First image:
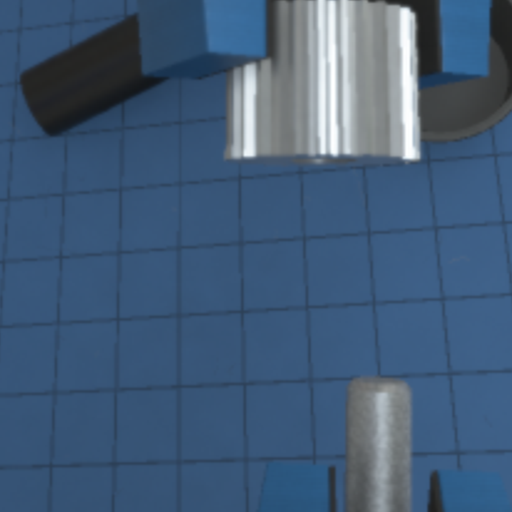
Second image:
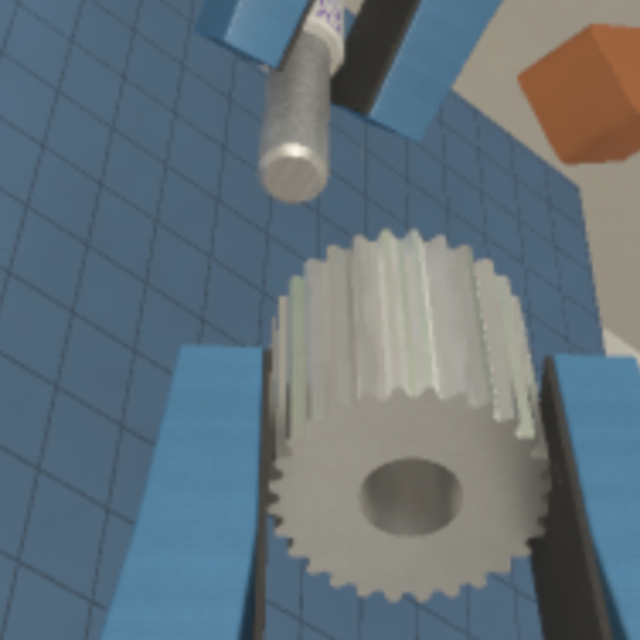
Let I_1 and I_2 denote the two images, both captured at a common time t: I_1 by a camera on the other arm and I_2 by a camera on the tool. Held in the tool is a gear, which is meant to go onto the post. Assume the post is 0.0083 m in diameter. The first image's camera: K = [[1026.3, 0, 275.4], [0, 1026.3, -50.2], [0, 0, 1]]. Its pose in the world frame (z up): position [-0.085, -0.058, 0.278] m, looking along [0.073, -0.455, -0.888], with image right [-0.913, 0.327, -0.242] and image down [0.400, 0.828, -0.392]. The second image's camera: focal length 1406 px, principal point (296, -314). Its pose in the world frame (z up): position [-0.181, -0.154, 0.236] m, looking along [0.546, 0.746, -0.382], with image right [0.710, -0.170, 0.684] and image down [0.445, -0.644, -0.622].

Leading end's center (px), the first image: (322, 160)
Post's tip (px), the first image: (379, 380)
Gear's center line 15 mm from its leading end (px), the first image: (321, 43)
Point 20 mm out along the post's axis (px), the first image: (380, 218)
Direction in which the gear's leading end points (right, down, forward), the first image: [0.00, 0.97, -0.26]
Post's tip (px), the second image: (292, 179)
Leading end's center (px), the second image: (397, 332)
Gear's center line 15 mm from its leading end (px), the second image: (408, 463)
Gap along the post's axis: 27 mm
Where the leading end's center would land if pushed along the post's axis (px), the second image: (390, 157)
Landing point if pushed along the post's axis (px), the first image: (317, 387)
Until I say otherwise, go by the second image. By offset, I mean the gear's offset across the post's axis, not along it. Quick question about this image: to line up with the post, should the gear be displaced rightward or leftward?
It should be displaced leftward.
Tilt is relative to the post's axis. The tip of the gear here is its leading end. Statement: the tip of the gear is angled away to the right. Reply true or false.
false
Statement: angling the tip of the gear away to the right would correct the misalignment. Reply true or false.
true
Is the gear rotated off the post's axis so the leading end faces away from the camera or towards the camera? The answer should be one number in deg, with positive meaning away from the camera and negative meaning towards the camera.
-1
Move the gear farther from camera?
Yes
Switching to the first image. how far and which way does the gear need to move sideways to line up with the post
8 mm right
